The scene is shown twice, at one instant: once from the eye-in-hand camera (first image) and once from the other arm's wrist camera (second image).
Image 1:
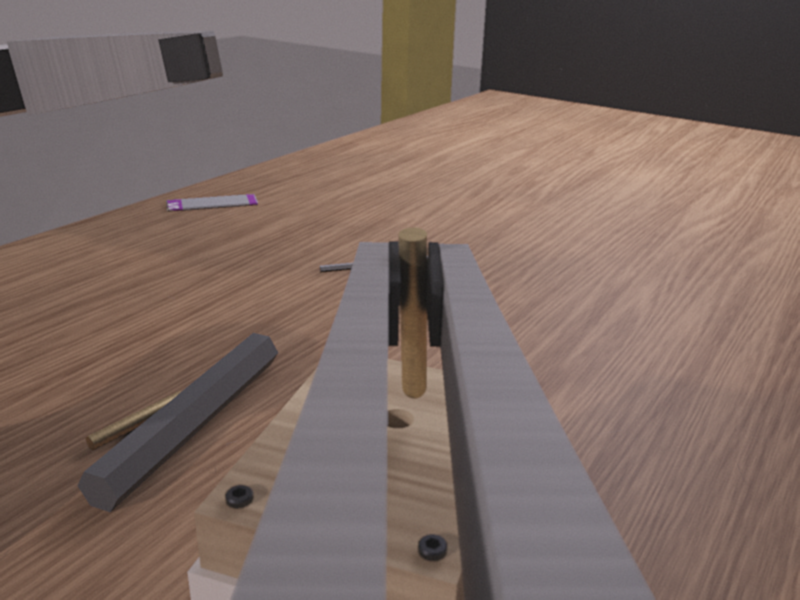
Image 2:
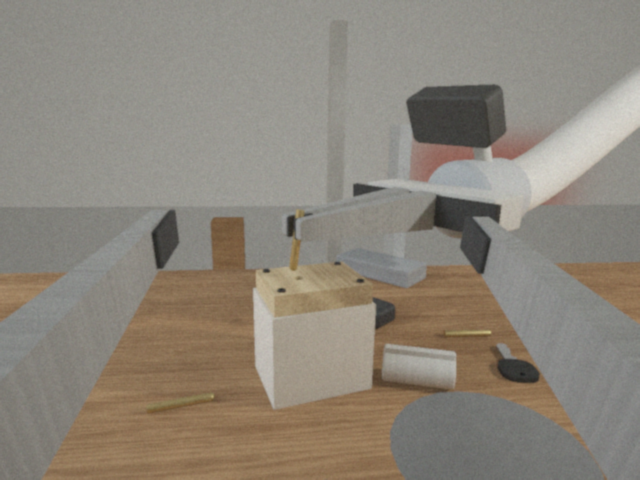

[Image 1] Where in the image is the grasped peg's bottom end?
(414,395)
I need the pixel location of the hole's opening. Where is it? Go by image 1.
(397,418)
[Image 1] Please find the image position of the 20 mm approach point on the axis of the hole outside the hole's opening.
(399,331)
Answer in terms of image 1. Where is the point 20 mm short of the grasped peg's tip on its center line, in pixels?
(413,314)
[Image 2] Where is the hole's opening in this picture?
(299,278)
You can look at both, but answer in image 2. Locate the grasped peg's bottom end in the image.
(292,270)
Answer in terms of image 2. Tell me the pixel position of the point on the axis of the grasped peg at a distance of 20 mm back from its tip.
(296,238)
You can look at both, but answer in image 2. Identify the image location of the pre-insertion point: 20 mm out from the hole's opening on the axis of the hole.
(299,245)
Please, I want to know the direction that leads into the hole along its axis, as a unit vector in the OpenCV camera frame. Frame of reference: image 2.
[-0.01, 0.97, 0.25]
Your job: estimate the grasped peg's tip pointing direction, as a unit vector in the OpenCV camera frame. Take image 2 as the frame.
[-0.13, 0.97, 0.21]
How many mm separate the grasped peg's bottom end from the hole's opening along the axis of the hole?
4 mm
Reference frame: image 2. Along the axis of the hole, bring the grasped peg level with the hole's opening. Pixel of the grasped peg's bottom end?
(292,277)
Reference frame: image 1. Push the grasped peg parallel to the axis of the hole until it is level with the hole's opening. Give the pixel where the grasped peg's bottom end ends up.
(413,412)
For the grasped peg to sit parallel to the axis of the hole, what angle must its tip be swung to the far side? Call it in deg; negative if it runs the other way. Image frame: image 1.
-6.9
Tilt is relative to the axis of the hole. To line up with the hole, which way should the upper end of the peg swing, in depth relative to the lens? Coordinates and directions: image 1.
Away from the lens
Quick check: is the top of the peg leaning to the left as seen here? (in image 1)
Yes.
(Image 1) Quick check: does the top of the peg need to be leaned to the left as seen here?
No.
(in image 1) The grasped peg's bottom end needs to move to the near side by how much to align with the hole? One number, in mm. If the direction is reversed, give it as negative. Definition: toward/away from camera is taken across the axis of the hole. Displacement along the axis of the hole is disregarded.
2
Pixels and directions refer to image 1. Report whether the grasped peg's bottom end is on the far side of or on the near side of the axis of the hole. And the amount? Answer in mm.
2 mm to the far side
